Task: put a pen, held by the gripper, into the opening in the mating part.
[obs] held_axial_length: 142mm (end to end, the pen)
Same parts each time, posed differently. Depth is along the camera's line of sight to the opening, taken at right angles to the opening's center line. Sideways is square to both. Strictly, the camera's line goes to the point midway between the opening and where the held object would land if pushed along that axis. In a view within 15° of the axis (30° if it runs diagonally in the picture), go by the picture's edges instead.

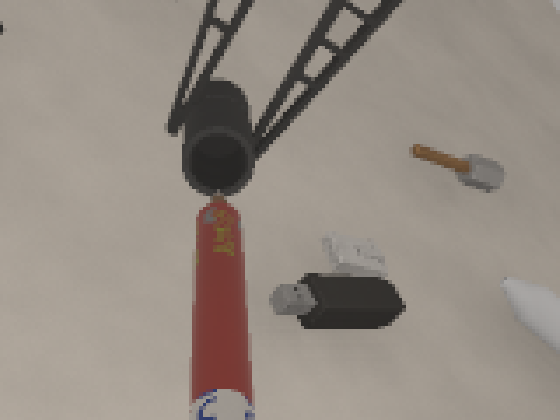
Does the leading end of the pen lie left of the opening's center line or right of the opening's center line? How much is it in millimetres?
0 mm
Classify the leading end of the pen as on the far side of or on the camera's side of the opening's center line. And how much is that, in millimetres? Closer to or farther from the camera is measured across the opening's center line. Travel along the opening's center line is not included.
far side, 2 mm
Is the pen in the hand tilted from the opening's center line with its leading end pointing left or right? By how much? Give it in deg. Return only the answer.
0°
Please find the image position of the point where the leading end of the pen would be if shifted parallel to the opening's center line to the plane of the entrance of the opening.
[218, 169]

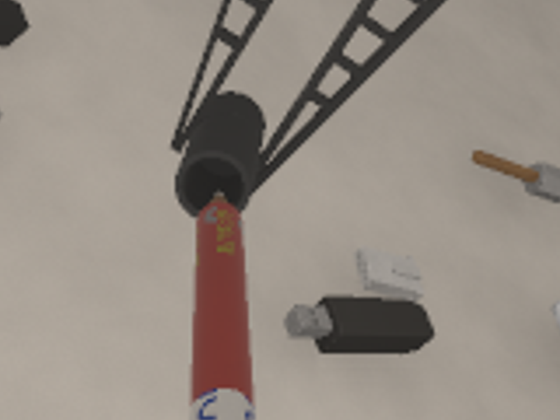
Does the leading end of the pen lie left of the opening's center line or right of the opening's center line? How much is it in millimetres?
right, 2 mm
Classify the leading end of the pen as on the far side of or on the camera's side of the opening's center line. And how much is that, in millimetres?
far side, 1 mm
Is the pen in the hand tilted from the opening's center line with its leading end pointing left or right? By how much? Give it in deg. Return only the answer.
left, 6°
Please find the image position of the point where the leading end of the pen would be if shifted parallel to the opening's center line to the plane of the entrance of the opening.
[219, 193]

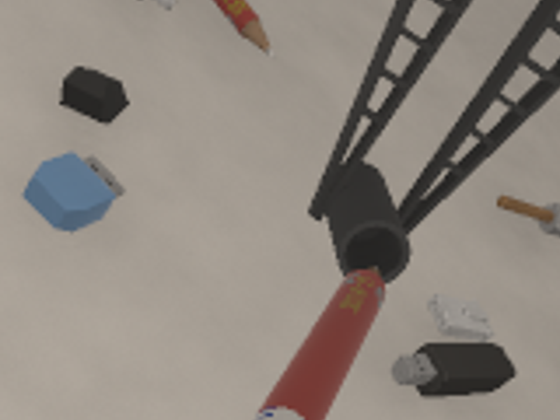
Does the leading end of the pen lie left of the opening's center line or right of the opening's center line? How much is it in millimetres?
left, 1 mm
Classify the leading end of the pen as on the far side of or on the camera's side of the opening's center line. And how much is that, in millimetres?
camera's side, 2 mm
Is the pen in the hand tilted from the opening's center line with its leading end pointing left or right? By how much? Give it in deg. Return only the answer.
right, 14°
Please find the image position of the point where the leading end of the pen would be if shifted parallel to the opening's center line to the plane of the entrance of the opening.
[369, 248]

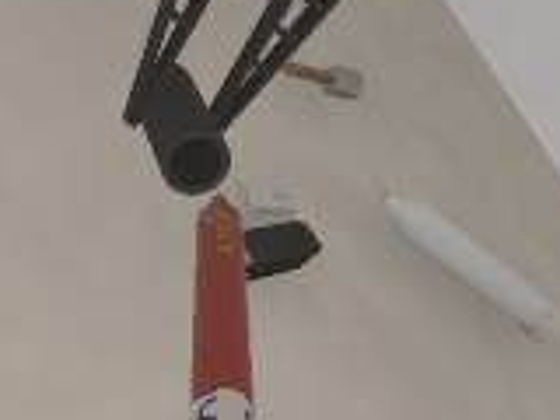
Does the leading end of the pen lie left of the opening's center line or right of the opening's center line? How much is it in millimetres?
right, 2 mm
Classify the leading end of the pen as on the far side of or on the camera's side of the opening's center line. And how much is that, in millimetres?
camera's side, 4 mm
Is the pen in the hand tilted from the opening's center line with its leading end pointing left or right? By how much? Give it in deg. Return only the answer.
right, 9°
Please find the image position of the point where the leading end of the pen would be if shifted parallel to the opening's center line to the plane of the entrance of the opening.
[196, 147]
